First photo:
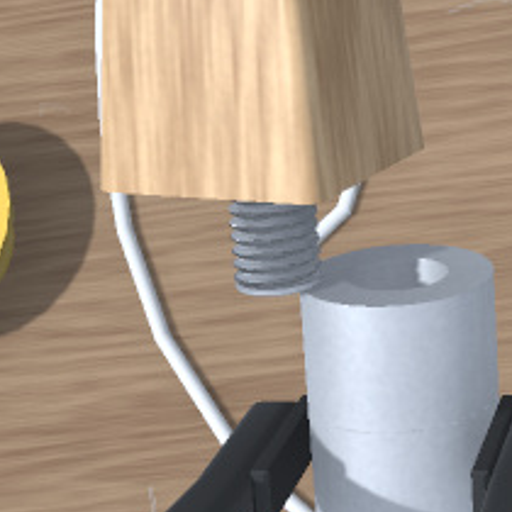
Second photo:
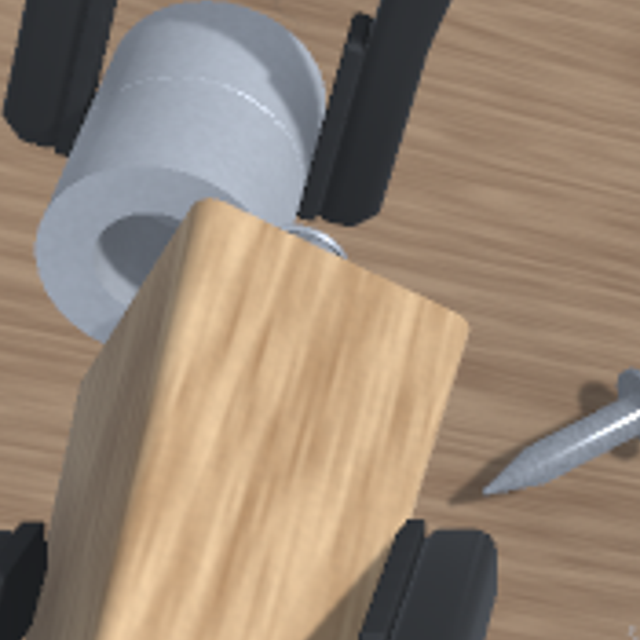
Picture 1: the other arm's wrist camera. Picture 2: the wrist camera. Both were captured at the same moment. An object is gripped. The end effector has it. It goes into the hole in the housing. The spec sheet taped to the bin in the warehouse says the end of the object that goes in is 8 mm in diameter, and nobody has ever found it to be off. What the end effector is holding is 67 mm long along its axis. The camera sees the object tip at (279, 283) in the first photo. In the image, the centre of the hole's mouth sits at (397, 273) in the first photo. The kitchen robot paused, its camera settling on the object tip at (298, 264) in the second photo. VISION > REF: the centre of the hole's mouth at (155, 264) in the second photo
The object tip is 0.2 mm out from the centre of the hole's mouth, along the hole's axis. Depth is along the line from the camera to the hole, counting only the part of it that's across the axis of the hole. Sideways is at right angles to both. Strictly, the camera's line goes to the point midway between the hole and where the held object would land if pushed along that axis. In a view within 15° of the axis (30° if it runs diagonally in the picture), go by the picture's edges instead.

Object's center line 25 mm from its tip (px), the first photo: (257, 16)
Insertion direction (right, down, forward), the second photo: [0.00, -0.51, 0.86]
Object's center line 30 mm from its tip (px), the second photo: (224, 544)
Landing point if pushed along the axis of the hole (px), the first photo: (279, 286)
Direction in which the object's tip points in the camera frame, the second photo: [0.00, -0.53, 0.85]
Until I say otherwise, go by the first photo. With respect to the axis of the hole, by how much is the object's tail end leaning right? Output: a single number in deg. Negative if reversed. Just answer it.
0
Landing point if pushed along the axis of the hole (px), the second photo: (298, 262)
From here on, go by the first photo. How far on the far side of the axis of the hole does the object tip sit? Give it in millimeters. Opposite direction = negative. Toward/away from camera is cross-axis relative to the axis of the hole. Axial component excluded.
-0.7
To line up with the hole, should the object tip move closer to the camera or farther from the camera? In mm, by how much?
Farther, 0.7 mm
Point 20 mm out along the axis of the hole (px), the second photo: (93, 437)
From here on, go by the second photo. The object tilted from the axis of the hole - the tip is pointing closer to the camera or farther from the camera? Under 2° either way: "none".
none
